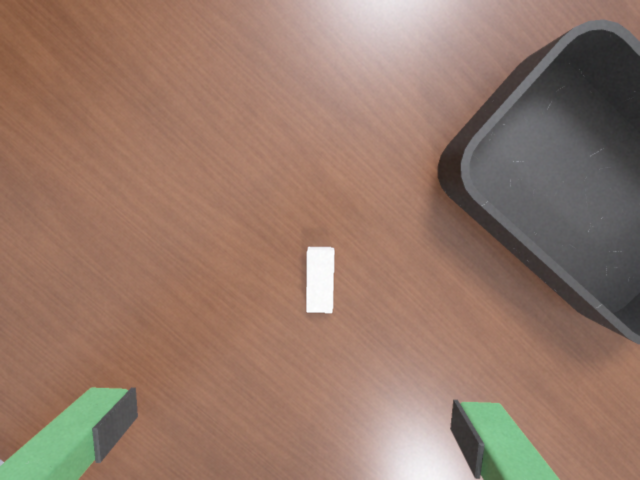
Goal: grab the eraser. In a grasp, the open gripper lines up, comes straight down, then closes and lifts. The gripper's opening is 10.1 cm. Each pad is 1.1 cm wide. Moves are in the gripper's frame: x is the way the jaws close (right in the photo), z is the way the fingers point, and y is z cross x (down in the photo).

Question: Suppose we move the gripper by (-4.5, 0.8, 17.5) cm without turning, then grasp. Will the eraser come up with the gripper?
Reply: No

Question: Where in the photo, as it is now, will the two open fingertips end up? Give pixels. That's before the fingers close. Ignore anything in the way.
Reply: (201, 274) and (320, 278)

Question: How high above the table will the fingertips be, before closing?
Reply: 0.5 cm
